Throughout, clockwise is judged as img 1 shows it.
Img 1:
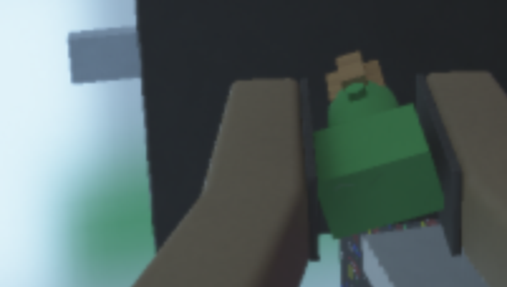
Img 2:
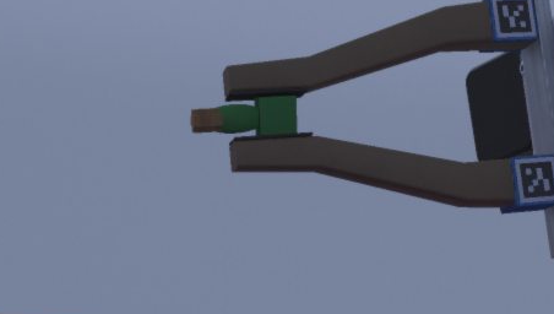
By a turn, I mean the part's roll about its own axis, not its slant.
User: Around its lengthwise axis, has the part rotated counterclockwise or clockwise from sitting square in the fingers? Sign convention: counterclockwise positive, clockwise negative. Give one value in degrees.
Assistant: 15
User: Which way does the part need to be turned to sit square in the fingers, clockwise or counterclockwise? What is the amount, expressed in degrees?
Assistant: Clockwise, 15°
